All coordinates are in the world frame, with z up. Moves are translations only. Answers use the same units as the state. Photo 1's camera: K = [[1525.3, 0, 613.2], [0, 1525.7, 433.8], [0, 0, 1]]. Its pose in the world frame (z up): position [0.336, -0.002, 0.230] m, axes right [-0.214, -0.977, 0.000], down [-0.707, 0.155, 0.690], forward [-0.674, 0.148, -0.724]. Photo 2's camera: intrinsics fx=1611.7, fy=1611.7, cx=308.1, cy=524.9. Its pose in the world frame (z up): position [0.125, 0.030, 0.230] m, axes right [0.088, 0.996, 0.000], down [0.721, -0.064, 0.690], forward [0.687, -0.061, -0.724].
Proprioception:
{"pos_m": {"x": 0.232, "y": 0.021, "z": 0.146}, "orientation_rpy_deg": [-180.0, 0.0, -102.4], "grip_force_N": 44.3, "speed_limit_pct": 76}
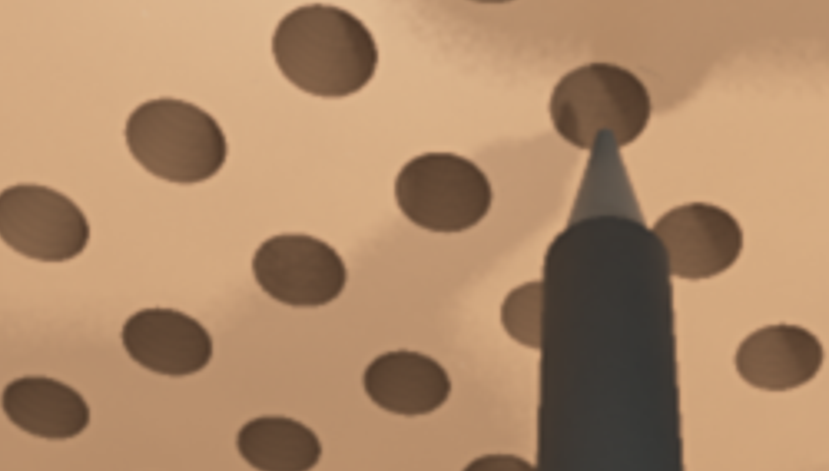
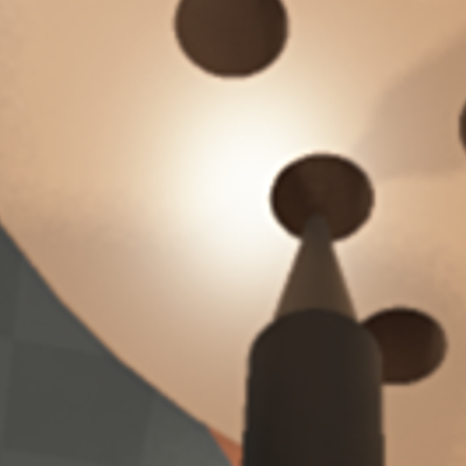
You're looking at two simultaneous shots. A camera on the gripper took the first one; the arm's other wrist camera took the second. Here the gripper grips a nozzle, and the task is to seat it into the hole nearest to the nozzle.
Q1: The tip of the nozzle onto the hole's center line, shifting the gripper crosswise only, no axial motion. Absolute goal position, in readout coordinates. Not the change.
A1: {"x": 0.232, "y": 0.022, "z": 0.146}
